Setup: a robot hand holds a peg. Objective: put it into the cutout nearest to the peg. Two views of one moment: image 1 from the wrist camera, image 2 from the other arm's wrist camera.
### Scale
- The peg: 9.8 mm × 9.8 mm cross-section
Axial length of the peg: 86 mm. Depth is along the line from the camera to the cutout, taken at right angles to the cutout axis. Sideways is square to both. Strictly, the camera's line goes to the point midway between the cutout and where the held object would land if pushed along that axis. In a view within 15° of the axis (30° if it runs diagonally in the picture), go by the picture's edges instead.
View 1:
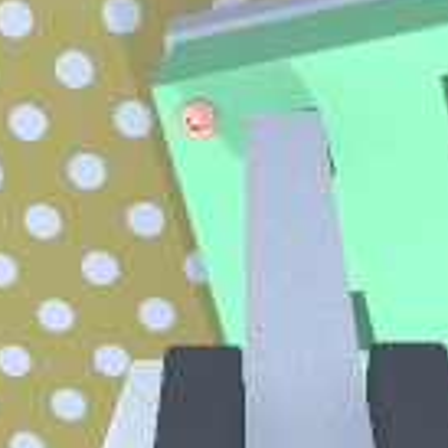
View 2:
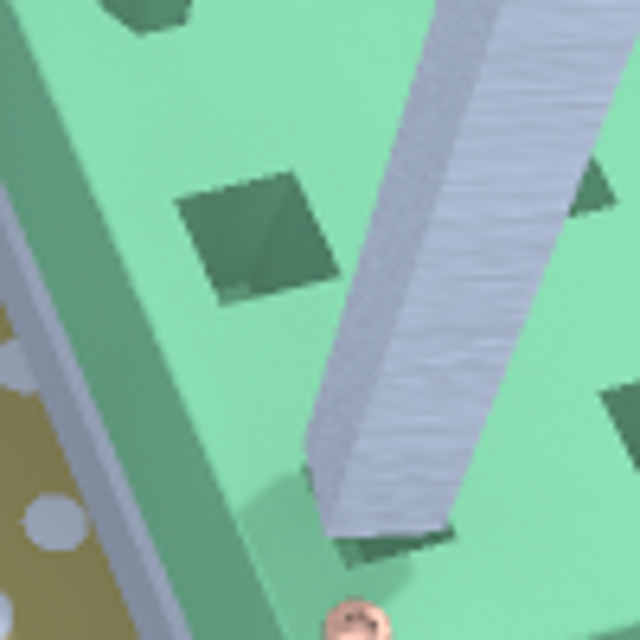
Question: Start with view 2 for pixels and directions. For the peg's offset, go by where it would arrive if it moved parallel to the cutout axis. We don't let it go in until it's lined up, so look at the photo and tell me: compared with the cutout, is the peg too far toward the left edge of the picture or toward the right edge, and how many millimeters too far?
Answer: Toward the left edge, 1 mm
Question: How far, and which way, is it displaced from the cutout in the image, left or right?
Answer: 1 mm left
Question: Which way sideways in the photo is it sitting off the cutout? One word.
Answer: left
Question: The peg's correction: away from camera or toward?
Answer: Away from the camera.
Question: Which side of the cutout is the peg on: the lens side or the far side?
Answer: the lens side
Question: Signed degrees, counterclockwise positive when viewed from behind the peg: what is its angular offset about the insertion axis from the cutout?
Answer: -13
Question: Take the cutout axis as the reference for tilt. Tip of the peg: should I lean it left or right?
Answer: Left.
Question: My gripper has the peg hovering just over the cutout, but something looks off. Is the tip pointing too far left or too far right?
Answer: Too far right.
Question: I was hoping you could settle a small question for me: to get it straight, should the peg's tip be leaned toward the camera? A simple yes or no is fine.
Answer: No
